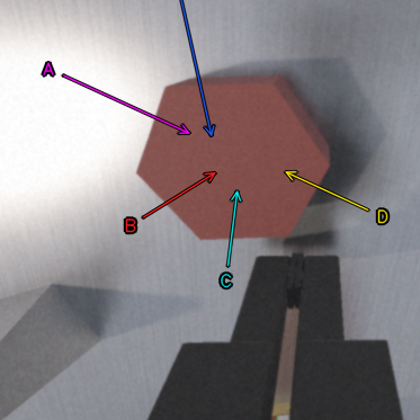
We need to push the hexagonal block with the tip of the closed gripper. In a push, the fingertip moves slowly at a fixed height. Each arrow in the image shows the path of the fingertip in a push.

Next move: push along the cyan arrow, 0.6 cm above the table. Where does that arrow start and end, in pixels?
From [227, 265] to [237, 191]

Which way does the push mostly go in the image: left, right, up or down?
up

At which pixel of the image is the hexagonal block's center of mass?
[240, 158]

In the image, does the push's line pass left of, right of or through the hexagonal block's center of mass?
Through it

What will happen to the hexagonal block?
It slides along with almost no turn.
